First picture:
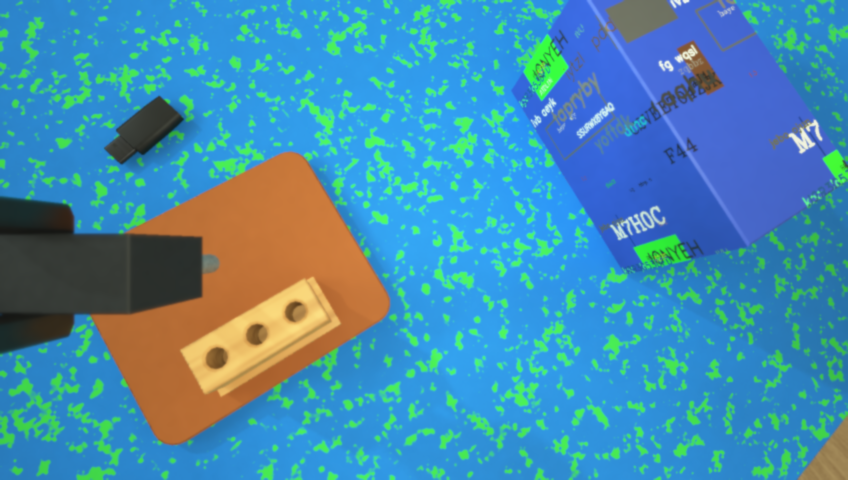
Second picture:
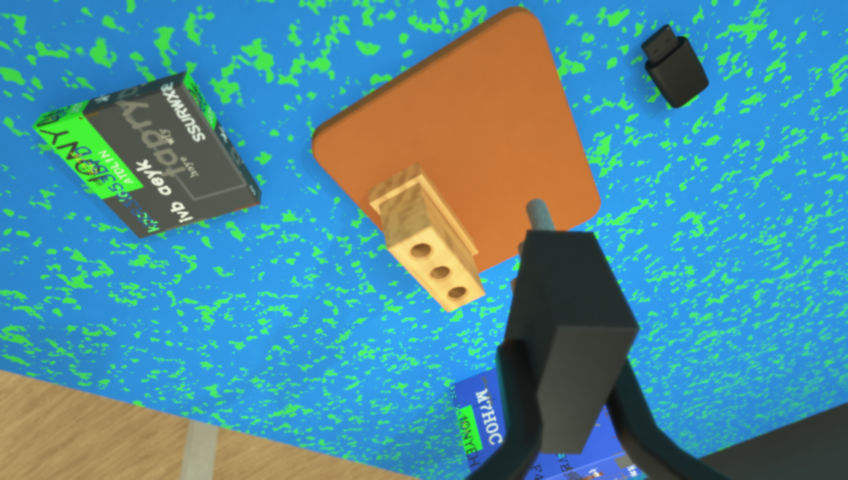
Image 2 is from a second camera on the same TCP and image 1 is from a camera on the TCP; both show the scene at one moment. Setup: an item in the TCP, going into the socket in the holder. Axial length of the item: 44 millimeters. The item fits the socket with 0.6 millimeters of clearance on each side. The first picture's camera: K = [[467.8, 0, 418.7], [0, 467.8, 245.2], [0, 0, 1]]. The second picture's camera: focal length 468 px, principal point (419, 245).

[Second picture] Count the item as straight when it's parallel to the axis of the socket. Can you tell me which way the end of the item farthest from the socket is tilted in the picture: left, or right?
Left

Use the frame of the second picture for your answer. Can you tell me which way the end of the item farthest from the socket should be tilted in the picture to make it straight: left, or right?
Right

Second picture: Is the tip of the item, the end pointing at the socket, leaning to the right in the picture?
Yes

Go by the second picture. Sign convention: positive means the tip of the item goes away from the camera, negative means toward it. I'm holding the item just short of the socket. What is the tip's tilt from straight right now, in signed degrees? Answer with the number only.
11

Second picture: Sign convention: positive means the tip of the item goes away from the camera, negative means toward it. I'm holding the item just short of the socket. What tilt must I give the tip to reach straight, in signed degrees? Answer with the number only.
-11

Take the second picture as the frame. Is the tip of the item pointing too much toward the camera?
No

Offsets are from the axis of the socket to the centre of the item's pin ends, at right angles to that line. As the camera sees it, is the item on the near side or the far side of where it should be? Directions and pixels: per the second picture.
the near side

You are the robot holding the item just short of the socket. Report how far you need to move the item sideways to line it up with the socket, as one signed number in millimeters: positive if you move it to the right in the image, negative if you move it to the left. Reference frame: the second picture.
-24.3 mm

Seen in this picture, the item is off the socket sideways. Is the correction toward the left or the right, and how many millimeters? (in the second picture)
Toward the left, 24.3 mm

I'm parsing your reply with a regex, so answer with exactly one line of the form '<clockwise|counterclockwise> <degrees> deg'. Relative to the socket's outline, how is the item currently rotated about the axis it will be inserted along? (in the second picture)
clockwise 31 deg

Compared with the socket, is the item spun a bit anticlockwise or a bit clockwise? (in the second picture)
clockwise
